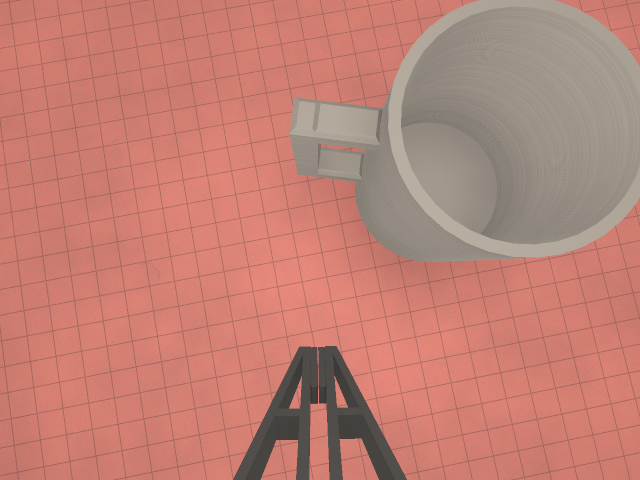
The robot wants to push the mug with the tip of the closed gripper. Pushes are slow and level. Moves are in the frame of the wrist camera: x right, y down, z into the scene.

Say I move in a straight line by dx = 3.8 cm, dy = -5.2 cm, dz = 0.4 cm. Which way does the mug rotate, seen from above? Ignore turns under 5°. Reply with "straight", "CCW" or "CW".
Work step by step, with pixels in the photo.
The push goes from [317, 354] to [438, 185].
In the photo, it goes mostly up.
The center of mass is at [439, 168]. Projected to the push's height, it's at [473, 141].
The push's line passes through the center of mass.
Pushing up, through the center of mass, slides it with almost no turn.
Answer: straight

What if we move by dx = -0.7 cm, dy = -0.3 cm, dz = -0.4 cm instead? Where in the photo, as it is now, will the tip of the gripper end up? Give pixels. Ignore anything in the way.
[292, 348]

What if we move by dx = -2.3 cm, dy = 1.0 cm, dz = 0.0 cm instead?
[242, 387]
